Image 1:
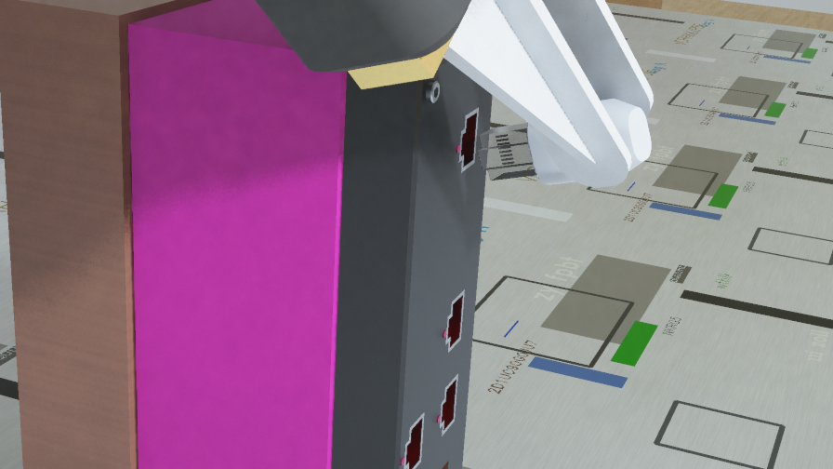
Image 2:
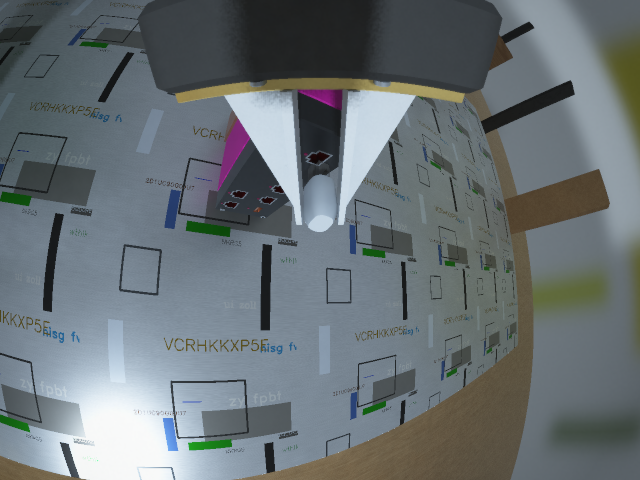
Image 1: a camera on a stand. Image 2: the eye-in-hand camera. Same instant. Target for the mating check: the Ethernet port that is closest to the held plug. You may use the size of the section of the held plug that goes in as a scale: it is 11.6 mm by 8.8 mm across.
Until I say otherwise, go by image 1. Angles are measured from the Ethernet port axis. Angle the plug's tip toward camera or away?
toward

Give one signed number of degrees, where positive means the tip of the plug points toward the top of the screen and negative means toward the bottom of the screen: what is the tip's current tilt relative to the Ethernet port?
-15

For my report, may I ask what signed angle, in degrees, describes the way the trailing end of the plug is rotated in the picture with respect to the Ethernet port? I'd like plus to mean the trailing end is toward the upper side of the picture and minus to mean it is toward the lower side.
+15°

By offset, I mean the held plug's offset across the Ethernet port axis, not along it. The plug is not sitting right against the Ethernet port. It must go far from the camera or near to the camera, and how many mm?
Near to the camera, by 2.9 mm.

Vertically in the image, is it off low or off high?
Low

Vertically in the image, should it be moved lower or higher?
Higher
